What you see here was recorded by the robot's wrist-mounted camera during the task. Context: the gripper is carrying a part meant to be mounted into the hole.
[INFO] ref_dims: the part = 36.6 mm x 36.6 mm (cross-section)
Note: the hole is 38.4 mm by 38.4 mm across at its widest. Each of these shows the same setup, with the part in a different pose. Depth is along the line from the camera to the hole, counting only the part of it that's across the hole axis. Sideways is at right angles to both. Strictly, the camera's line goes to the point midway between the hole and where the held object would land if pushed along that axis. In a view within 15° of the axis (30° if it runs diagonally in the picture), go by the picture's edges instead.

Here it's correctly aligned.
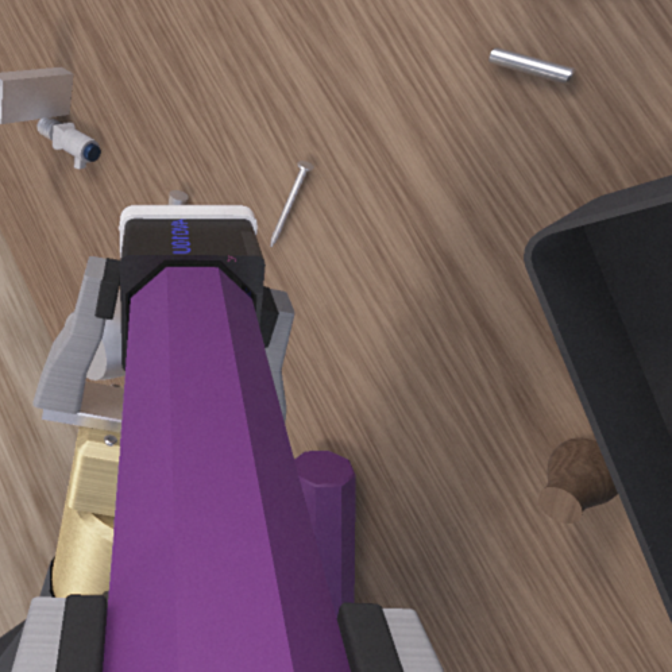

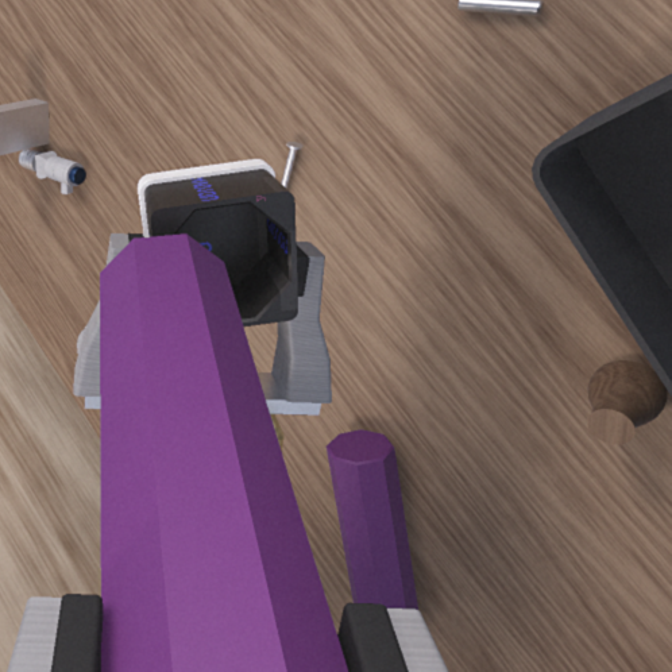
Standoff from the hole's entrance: 5 mm

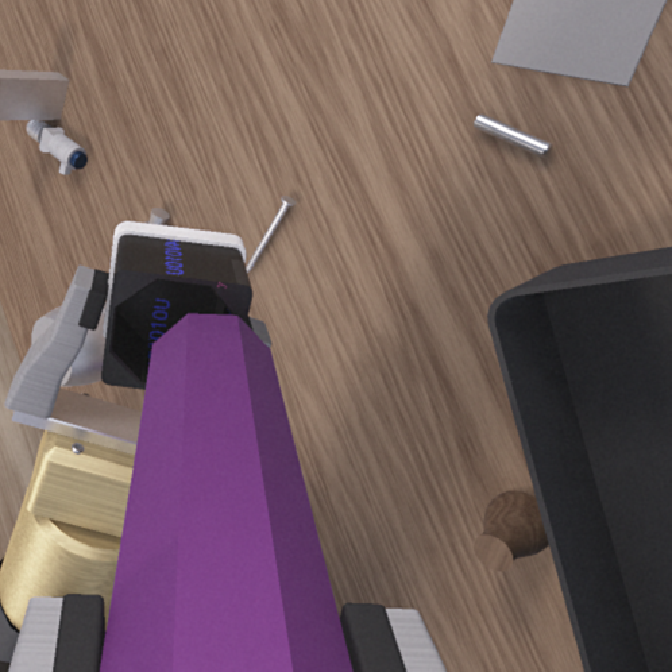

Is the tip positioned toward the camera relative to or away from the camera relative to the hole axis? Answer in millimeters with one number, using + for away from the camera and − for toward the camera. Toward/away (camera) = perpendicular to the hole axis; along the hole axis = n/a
10
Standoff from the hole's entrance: 3 mm

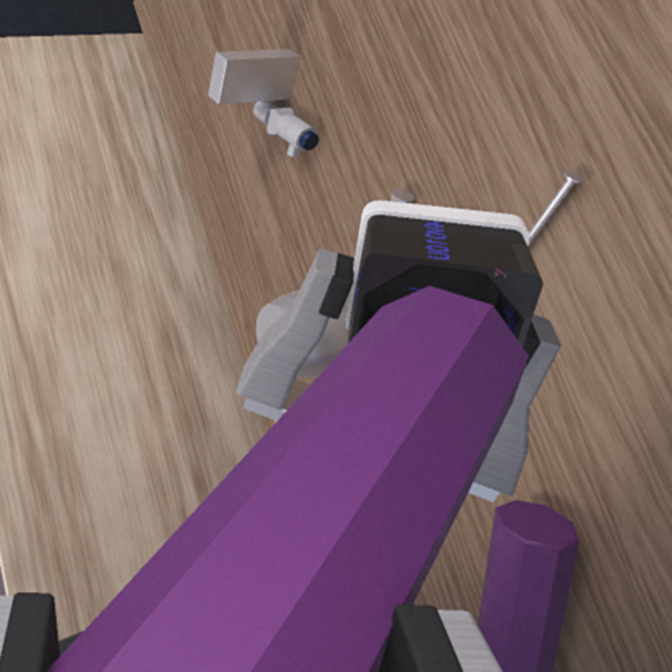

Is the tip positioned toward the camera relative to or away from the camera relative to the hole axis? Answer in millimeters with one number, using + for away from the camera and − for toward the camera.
2
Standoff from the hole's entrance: 6 mm

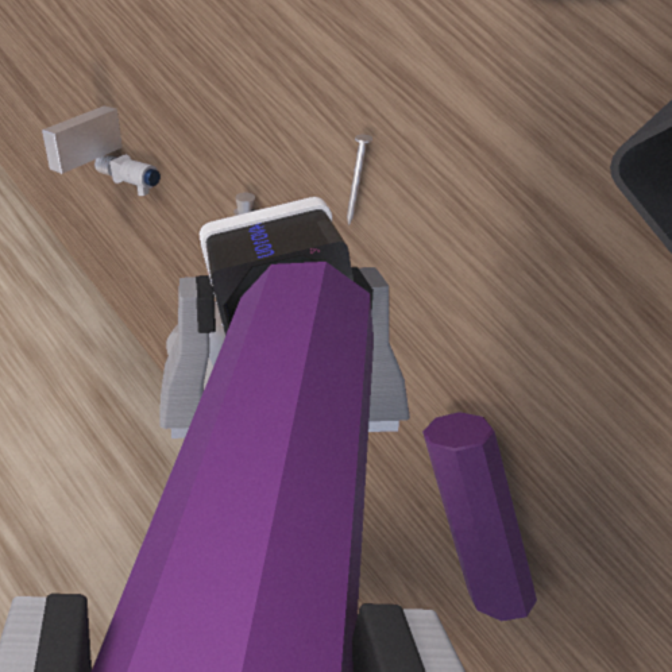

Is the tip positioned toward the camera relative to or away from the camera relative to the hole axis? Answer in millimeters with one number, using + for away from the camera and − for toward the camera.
-7
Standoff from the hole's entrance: 16 mm

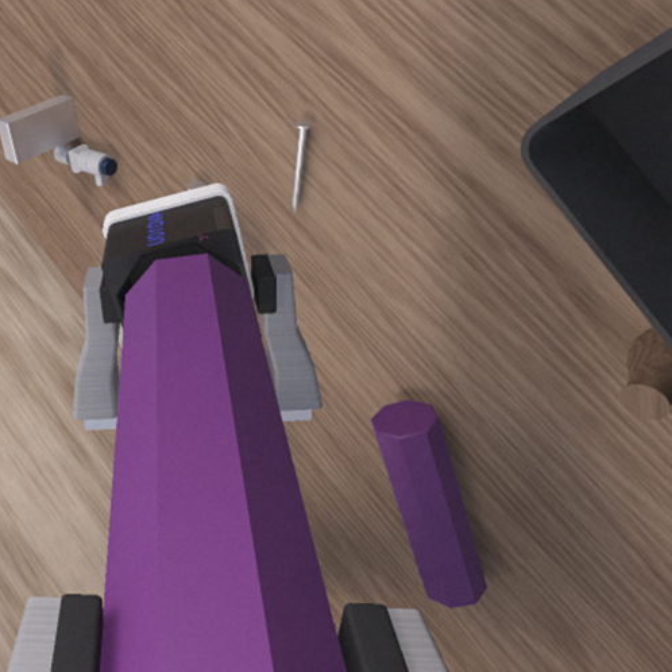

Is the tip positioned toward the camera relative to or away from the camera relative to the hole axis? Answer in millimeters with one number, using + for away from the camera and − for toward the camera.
-3
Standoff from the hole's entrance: 8 mm

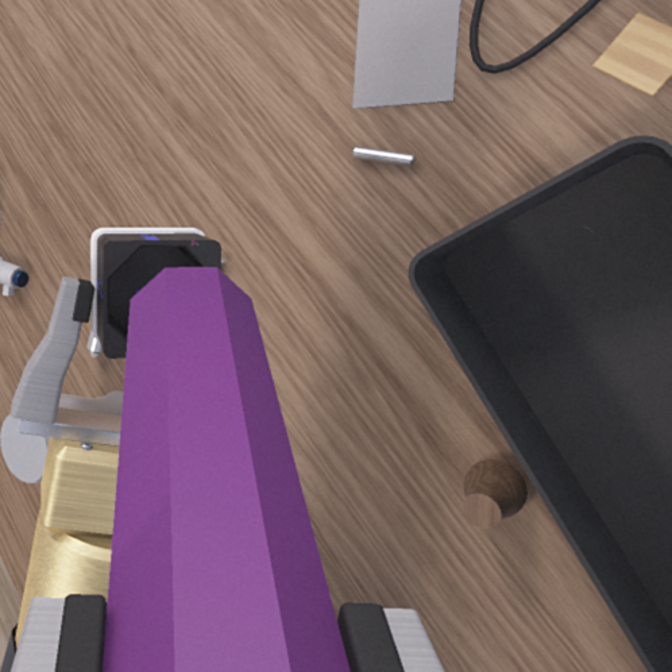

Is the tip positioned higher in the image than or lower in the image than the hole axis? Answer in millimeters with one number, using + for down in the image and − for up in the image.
-1
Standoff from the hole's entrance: 34 mm

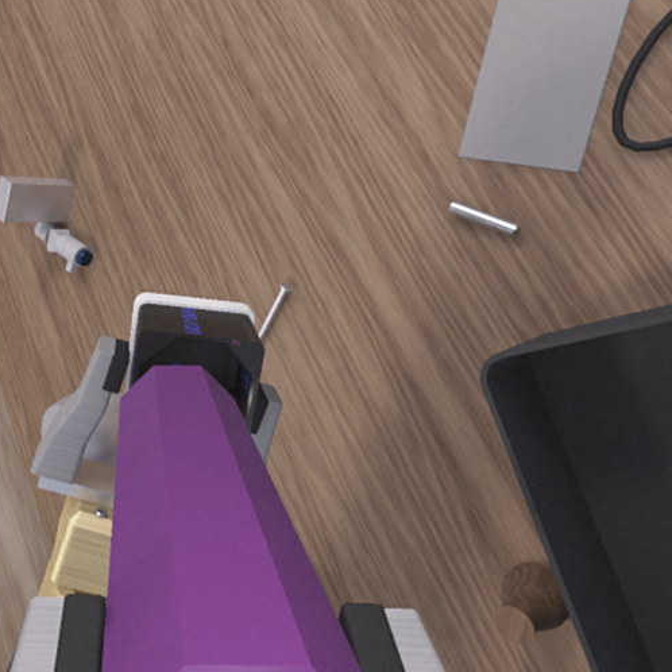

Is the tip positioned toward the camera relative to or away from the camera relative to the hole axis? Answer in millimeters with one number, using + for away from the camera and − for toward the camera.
1
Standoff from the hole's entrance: 13 mm
